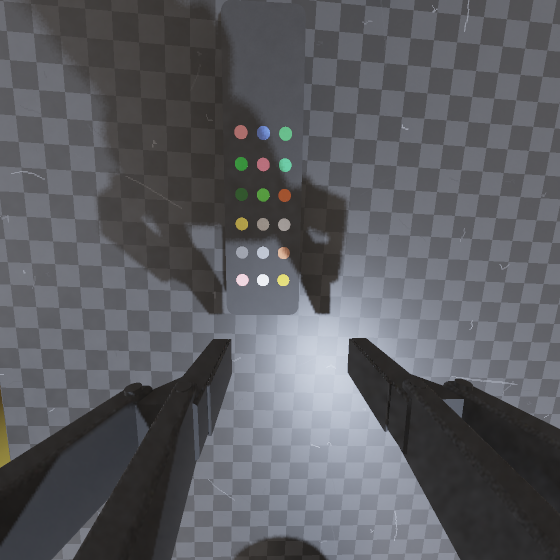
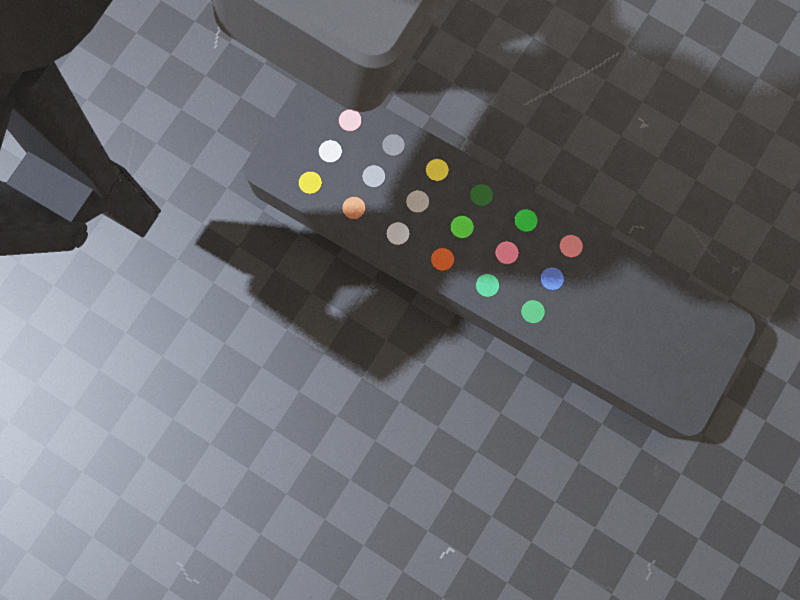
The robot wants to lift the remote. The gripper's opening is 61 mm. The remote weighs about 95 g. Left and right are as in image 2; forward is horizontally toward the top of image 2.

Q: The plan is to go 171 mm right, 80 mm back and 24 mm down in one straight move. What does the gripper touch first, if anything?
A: Nothing
